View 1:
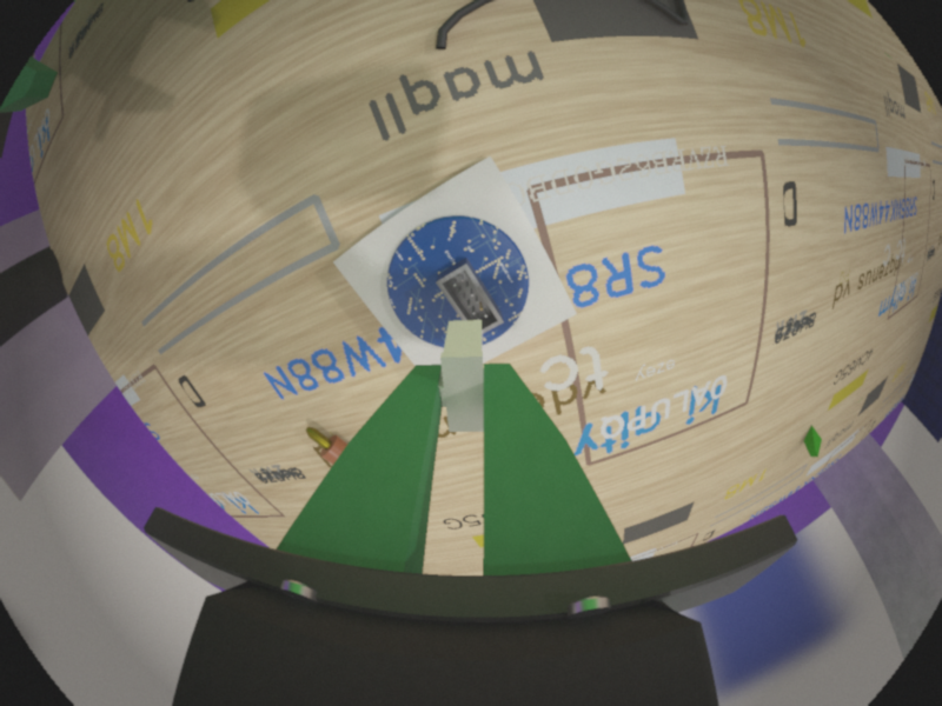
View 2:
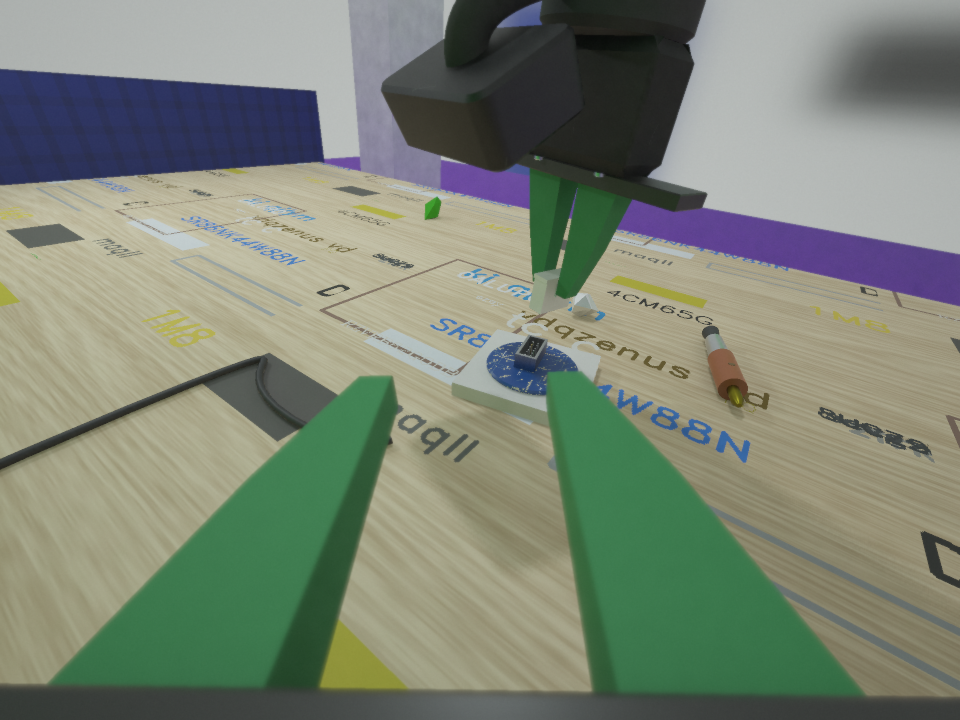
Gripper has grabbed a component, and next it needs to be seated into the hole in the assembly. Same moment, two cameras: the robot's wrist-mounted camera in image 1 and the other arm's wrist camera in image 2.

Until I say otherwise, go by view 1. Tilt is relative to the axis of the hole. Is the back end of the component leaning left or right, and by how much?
Left, 2°
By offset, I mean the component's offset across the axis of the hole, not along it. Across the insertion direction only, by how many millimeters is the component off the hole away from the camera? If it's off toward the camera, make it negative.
+6.1 mm
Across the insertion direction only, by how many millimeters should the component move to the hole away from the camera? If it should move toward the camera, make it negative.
-6.1 mm
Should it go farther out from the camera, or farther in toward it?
Farther in toward the camera, 6.1 mm.
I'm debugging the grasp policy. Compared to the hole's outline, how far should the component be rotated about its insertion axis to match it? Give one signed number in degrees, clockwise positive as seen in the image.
-29°
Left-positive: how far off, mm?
1.4 mm
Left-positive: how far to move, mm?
-1.4 mm
